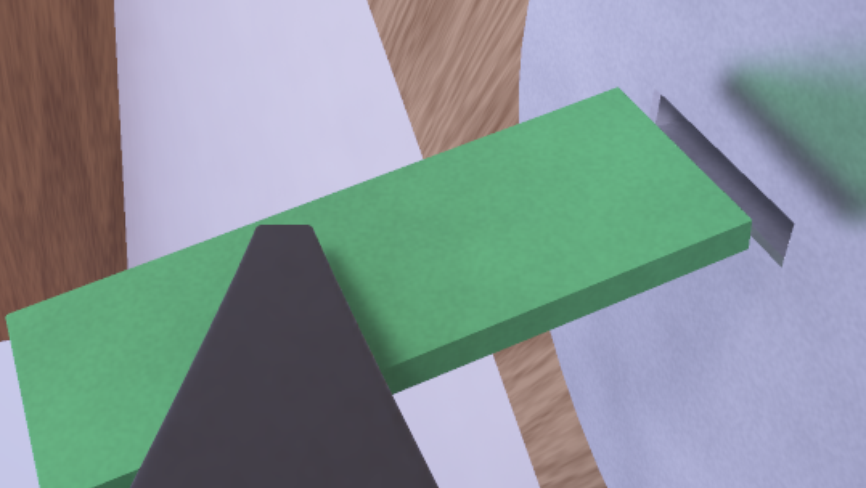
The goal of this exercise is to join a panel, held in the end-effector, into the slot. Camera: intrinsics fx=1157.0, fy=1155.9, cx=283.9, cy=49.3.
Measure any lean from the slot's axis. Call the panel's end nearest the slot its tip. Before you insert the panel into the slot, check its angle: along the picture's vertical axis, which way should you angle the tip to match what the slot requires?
Down
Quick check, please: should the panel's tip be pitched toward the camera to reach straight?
No
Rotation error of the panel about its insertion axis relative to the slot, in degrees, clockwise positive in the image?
+2
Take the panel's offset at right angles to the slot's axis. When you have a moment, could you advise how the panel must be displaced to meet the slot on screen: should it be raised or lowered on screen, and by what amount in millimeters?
Lowered, 2 mm
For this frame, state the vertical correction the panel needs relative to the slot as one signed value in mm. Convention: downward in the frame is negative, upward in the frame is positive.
-2 mm
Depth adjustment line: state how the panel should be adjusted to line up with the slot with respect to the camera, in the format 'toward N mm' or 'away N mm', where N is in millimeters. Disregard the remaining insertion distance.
away 5 mm
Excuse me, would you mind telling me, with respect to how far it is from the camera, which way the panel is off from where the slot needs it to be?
Too near the camera
